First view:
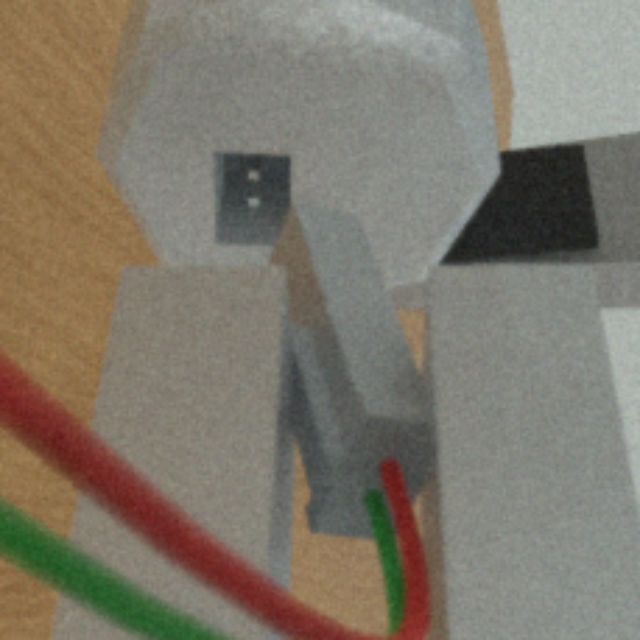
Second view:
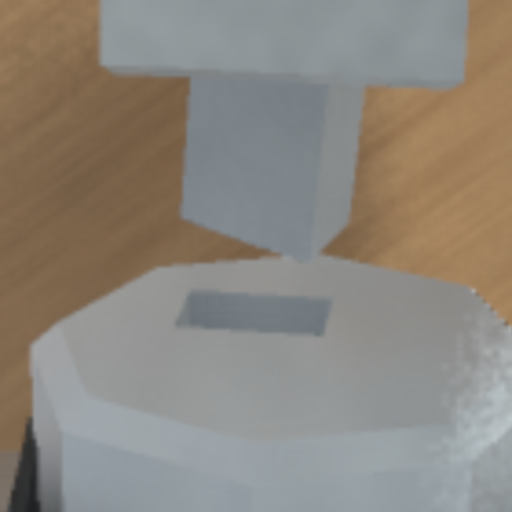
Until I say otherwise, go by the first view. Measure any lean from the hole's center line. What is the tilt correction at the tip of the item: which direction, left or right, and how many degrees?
Right, 12°
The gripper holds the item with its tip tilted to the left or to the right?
The tip is tilted to the left.
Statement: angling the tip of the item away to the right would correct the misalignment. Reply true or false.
true
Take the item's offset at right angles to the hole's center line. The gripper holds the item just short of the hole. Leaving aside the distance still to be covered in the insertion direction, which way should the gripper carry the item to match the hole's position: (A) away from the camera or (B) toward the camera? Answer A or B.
A
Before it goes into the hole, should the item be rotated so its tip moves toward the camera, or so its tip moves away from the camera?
It should be rotated so its tip moves toward the camera.
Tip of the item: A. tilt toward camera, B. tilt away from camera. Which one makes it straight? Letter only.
A
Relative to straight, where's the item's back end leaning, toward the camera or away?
It's leaning toward the camera.
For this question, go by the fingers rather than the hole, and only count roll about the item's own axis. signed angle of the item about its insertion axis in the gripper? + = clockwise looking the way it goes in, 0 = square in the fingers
+21°
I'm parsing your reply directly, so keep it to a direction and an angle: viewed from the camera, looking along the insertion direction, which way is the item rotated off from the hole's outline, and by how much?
clockwise 19°
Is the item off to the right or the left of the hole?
It's off to the right.
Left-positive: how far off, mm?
-4.2 mm
